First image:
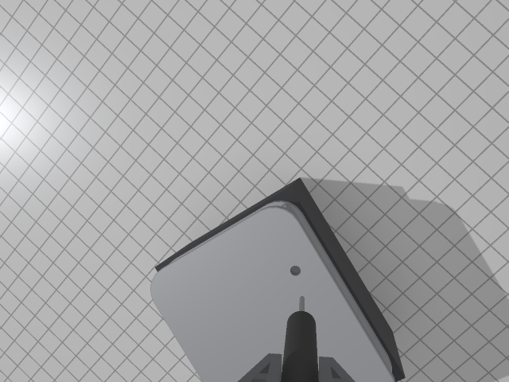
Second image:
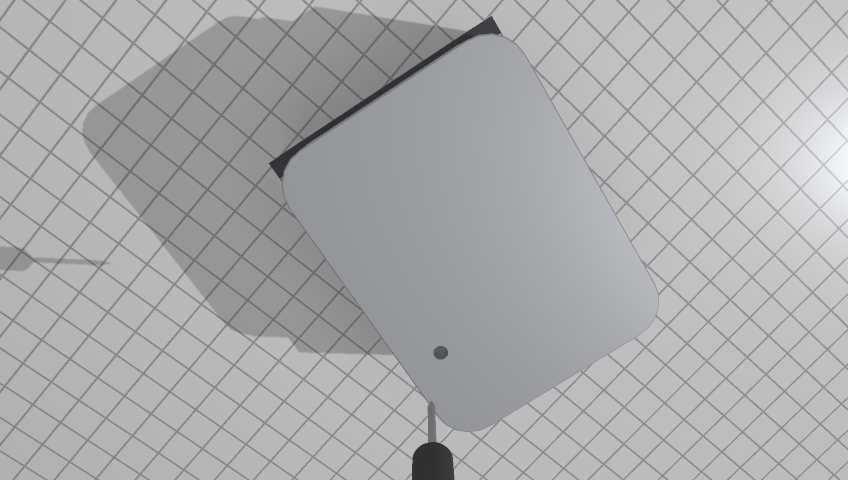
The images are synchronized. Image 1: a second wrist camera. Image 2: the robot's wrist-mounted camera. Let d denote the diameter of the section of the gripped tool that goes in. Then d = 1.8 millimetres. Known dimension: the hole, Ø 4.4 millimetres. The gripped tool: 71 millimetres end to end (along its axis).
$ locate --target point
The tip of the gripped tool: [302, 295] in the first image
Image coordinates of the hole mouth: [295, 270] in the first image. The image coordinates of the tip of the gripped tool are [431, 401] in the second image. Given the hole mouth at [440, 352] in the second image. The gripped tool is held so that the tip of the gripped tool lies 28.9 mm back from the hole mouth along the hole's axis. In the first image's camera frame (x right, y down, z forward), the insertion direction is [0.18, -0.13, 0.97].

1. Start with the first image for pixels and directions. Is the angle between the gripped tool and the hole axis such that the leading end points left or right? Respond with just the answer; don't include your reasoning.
left

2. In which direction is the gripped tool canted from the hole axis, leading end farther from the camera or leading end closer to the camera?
farther

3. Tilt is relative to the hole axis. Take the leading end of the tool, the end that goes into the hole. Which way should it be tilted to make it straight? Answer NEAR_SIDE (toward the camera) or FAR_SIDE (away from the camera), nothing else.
NEAR_SIDE
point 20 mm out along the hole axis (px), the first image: [290, 286]
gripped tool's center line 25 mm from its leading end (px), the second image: [432, 460]
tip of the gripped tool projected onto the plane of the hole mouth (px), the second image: [422, 353]
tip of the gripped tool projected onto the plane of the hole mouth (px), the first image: [307, 271]

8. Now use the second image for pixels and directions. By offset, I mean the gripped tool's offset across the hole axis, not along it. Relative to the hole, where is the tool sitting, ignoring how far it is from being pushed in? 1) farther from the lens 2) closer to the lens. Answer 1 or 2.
2

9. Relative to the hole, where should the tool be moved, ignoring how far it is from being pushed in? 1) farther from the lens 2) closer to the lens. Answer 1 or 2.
1
